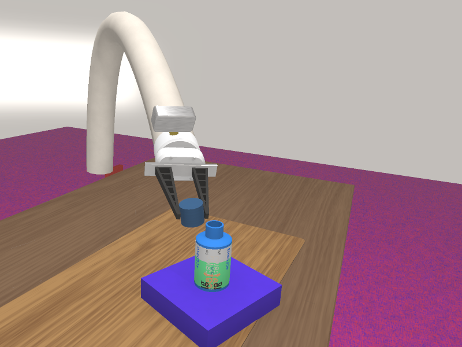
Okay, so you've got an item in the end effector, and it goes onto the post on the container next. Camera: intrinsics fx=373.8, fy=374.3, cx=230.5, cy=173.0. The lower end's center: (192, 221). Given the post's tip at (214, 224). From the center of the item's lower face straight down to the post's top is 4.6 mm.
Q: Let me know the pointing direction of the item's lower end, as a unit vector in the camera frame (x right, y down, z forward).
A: [0.05, 0.91, 0.41]
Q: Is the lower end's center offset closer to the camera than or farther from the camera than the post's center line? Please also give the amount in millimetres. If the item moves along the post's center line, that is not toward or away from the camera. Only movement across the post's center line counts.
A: Hard to tell from this view: probably between 10.0 mm closer and 3.0 mm farther. A closer look or another angle would help.
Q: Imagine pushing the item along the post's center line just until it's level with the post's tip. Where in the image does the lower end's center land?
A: (192, 224)
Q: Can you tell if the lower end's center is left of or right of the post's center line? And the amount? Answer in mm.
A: left, 28.2 mm
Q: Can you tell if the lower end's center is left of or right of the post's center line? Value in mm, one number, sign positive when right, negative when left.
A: -28.2
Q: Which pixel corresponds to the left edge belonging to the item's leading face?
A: (181, 222)
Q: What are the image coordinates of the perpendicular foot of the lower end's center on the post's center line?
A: (214, 220)
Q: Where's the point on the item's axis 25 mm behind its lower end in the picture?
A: (191, 204)
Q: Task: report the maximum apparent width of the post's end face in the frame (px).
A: 17 px
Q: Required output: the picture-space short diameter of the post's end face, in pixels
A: 7 px
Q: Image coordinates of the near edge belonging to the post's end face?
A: (214, 227)
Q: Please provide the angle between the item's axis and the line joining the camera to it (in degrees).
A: 59°
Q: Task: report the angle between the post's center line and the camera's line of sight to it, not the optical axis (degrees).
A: 65°
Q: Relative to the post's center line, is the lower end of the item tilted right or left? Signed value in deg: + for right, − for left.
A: 7
